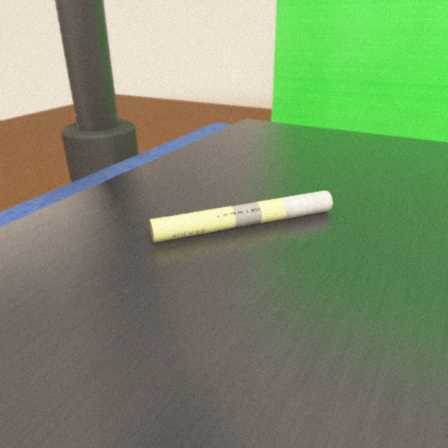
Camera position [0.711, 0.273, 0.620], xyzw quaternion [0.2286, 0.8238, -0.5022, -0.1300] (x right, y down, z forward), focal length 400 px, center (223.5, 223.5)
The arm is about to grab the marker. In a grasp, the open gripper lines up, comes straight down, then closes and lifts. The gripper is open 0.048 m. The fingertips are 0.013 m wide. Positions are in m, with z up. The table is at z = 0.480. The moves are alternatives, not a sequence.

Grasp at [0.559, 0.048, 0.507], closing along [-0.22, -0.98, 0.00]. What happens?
The fingers miss it, and close on air.

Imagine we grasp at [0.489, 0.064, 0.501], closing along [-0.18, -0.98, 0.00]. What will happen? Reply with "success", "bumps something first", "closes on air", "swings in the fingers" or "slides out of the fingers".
closes on air

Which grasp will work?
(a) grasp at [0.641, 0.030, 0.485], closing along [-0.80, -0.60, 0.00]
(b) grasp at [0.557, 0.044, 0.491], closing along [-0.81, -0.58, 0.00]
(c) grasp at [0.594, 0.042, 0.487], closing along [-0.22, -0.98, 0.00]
(c)

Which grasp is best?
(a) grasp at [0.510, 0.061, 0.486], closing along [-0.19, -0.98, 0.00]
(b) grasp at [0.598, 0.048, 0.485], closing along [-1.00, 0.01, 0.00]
(a)

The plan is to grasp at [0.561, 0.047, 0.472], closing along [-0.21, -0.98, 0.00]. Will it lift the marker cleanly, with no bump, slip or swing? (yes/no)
no
